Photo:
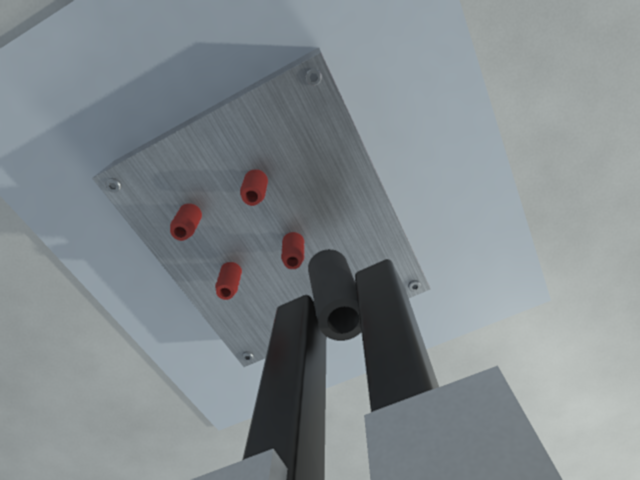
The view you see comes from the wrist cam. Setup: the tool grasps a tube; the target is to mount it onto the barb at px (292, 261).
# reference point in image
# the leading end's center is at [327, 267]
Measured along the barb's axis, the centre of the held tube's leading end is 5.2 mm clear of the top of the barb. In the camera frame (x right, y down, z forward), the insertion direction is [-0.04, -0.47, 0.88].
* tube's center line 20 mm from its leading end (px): [336, 296]
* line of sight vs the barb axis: 31°
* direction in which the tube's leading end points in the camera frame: [-0.11, -0.39, 0.91]
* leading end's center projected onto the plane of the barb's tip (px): [327, 259]
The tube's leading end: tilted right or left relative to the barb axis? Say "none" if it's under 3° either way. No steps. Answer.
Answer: left
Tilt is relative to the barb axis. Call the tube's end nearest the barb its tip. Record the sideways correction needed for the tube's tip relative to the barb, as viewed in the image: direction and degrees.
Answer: Right, 5°
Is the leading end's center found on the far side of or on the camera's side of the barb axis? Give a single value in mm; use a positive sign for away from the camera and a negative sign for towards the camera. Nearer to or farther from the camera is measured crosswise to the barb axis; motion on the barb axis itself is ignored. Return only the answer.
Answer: -0.4
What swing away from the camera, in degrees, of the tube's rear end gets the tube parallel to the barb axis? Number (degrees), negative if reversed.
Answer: 4
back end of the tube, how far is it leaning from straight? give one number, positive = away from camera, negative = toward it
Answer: -4°
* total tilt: 6°
